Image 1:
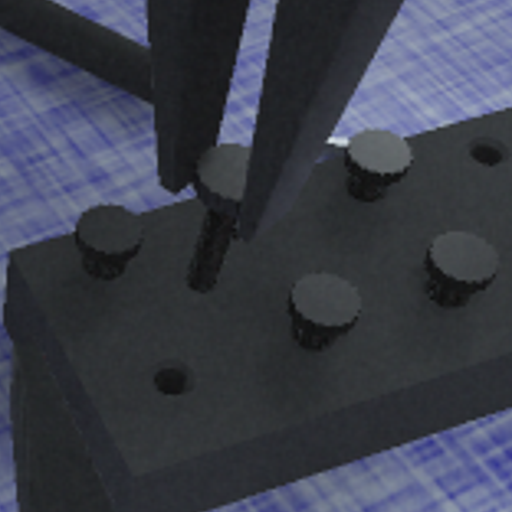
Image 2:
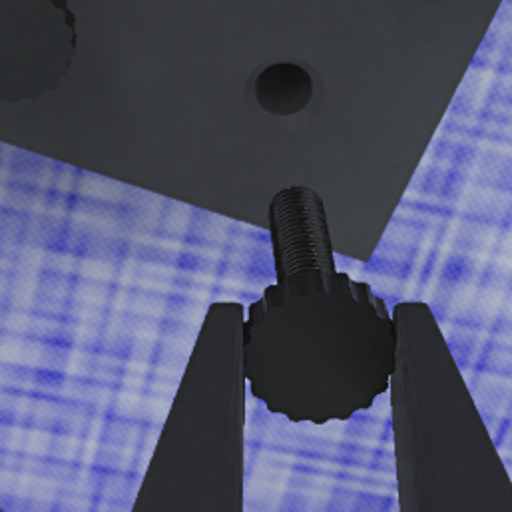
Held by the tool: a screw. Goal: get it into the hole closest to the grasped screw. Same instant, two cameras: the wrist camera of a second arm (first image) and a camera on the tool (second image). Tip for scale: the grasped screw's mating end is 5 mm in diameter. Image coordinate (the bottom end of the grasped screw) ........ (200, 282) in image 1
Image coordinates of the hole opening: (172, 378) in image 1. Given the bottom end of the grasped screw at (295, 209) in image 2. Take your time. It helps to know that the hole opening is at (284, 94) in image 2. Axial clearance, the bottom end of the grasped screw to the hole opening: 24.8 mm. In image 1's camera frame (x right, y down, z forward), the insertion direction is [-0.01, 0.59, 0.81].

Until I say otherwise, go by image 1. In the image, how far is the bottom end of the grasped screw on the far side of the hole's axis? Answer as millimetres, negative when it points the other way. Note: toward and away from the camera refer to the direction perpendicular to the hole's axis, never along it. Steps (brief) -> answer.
Image 1: leading end at (200, 282), hole at (172, 378)
Image 2: leading end at (295, 209), hole at (284, 94)
Let g be the gap along the axis, d the offset away from image 1's camera, and s the offset to the right in image 1
s ≈ 0.4 mm
In image 1 it looks 15.8 mm out along the axis: 0.6 g + 0.8 d = 15.8
In image 2 it looks 10.1 mm out along the axis: 0.45 g - 0.82 d - 0.35 s = 10.1
Solving: g = 24.8 mm, d = 1.1 mm
Answer: 1.1

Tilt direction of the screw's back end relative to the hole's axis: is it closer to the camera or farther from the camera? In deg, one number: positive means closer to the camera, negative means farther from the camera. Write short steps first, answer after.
If it were straight, the screw would be seen about 41° from end-on
It's seen about 43° from end-on
Its back end leans 43 - 41 = 2° farther from the camera, so its leading end points closer to the camera
Answer: -2

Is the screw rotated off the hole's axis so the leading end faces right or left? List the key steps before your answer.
Leading end at (200, 282)
20 mm back along its center line: (229, 193)
If it were straight, that would be at (223, 195)
The difference has a component of 5.9 px right
At about 6.95 px/mm, that's 5.9 / 6.95 = 0.8 mm
Its back end leans asin(0.8 / 20) = 2° that way, so its leading end points left
Answer: left
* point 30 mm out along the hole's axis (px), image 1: (202, 265)
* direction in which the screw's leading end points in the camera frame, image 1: [-0.06, 0.60, 0.80]
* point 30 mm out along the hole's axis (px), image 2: (301, 253)
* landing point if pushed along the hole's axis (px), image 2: (282, 83)
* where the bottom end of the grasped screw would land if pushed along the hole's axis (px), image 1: (176, 373)
